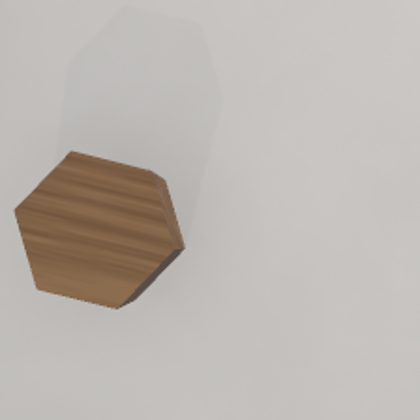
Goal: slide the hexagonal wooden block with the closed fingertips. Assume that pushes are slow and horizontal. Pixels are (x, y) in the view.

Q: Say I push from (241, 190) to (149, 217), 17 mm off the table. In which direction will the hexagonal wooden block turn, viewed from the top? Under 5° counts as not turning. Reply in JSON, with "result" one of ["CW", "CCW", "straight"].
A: {"result": "straight"}
